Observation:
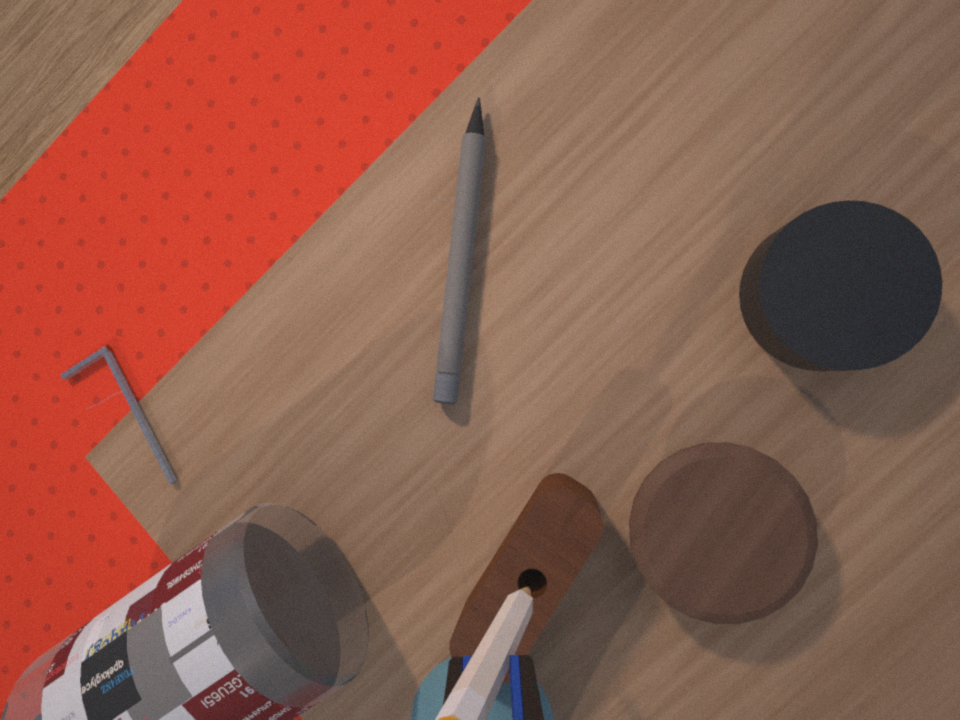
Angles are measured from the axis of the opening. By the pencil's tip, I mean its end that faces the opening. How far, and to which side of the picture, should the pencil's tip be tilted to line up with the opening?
7° to the left
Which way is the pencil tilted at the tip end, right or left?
Right
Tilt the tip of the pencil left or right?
Left
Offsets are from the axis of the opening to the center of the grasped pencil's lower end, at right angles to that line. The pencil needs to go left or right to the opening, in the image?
Right
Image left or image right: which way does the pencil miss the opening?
Image left
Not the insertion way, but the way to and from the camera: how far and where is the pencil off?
3 mm too close to the camera
